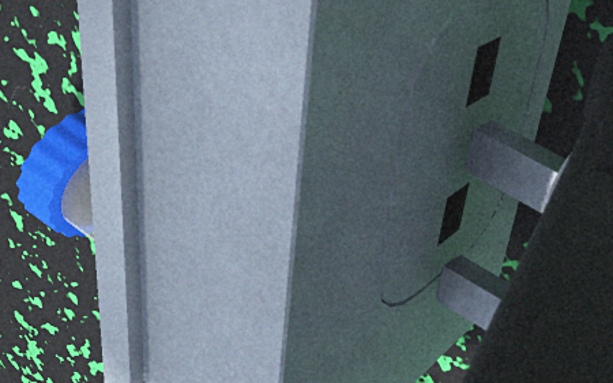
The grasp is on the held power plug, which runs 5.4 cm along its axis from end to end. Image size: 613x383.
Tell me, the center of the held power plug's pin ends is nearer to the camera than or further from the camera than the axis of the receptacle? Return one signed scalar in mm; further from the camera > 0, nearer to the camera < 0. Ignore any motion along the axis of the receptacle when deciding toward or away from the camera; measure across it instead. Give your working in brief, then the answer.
Leading end at (459, 213), receptacle at (467, 146)
Gap along the axis ≈ 1.9 mm
Pushed straight in, it lands at (448, 207)
Its miss has a component of 8.8 px further from the camera
Scale that way ≈ 2.79 px/mm
Offset = 8.8 / 2.79 = 3.2 mm
=> 3.2

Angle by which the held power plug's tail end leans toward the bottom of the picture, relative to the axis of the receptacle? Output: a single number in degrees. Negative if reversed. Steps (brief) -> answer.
Leading end at (459, 213)
10 mm back along its center line: (520, 247)
If it were straight, that would be at (523, 244)
The difference has a component of 3.9 px toward the bottom of the picture
At about 7.45 px/mm, that's 3.9 / 7.45 = 0.5 mm
Its tail end leans asin(0.5 / 10) = 3° that way, so its leading end points toward the top of the picture
=> 3

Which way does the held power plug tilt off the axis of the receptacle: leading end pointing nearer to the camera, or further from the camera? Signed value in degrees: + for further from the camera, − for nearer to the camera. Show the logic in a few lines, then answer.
Leading end at (459, 213)
10 mm back along its center line: (520, 247)
If it were straight, that would be at (523, 244)
The difference has a component of 1.5 px nearer to the camera
At about 2.09 px/mm, that's 1.5 / 2.09 = 0.7 mm
Its tail end leans asin(0.7 / 10) = 4° that way, so its leading end points further from the camera
=> 4
